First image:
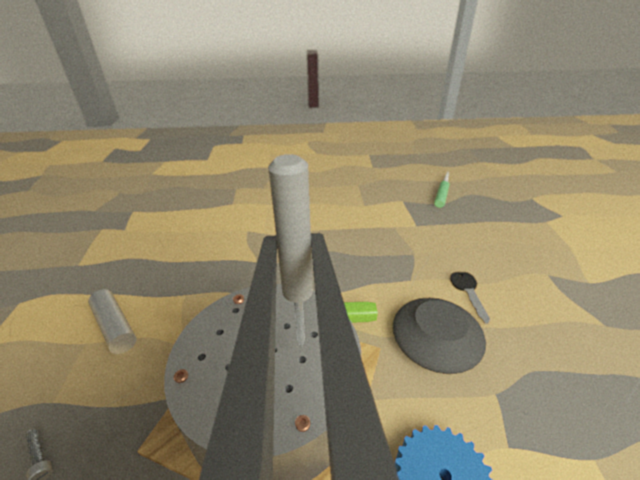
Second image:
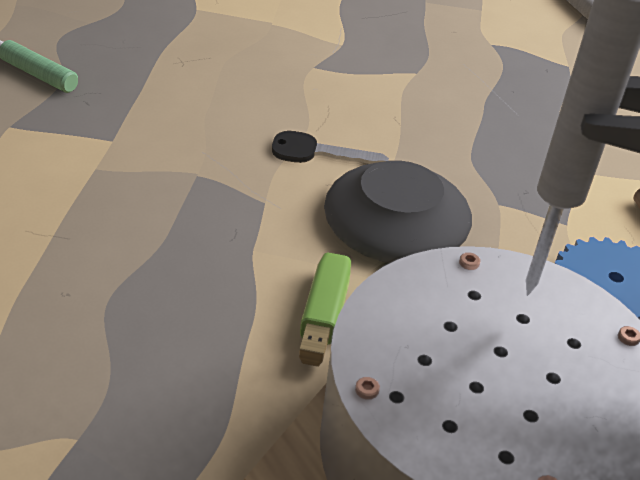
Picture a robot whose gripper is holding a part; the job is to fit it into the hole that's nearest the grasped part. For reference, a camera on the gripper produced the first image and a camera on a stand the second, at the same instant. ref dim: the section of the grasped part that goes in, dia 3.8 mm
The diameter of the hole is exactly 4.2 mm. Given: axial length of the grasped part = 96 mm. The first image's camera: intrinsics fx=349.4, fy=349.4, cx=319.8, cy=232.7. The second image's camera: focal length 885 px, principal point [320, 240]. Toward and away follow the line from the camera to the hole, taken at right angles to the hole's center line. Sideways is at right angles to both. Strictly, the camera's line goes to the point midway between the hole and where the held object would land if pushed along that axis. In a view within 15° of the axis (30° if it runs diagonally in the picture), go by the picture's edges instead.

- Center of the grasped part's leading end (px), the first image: [301, 346]
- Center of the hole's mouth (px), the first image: [302, 359]
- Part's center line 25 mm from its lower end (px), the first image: [299, 311]
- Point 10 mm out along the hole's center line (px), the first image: [301, 347]
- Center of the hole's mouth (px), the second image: [523, 319]
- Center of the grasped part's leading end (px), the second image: [527, 295]
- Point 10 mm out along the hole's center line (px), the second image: [531, 295]
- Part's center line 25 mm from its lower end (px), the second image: [549, 229]
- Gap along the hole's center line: 9.6 mm
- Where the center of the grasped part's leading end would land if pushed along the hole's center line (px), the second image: [519, 318]
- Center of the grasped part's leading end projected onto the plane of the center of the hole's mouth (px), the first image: [302, 358]

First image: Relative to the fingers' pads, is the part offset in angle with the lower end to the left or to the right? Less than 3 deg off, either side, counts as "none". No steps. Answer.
none

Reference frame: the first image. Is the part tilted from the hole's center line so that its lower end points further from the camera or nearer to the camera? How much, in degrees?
0.0 deg

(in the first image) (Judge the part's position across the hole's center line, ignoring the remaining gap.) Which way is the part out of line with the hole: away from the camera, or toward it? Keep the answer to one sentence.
It is out of line away from the camera.
